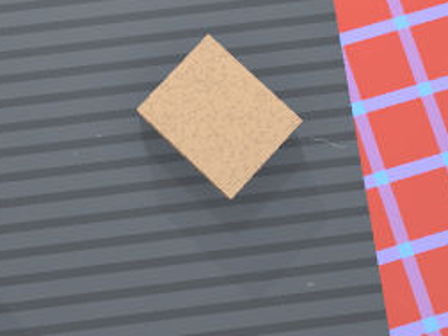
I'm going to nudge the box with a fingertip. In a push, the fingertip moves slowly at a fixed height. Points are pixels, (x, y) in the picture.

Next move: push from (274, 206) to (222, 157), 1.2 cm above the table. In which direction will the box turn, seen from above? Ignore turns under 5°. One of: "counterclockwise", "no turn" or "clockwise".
clockwise
